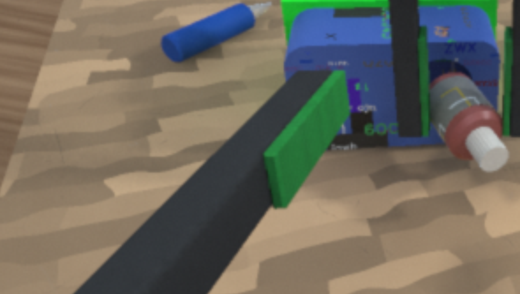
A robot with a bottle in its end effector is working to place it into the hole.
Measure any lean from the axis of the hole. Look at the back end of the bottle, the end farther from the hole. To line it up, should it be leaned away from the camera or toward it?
Toward it
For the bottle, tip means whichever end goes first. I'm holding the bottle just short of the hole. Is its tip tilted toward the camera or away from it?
Toward the camera.
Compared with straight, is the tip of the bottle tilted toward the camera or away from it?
The tip is tilted 4° toward the camera.
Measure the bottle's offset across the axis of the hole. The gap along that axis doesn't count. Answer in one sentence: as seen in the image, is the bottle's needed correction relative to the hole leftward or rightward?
Its needed correction is leftward.
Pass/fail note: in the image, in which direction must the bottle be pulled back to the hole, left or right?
Left
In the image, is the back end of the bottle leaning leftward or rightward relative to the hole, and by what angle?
Rightward, 18°
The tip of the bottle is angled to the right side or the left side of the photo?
It is angled to the left side.
